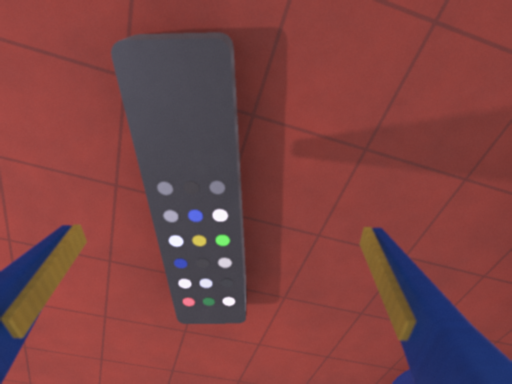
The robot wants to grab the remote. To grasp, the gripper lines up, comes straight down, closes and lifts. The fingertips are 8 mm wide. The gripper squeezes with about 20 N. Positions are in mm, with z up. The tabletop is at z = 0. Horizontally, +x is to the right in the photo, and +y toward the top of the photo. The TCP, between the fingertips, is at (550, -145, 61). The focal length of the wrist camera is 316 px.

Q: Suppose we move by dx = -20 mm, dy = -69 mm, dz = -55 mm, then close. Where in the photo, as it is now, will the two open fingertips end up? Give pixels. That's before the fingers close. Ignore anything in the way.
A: (128, 261) and (280, 263)

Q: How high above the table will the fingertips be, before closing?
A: 6 mm

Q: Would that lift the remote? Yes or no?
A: Yes

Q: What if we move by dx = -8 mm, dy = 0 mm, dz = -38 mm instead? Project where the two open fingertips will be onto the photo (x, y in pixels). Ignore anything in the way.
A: (107, 175) and (318, 177)

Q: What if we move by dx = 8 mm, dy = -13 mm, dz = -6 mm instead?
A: (124, 248) and (371, 250)

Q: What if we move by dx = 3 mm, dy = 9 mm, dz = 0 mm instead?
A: (87, 211) and (376, 213)

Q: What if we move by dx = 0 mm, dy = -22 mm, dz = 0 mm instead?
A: (102, 279) and (350, 281)
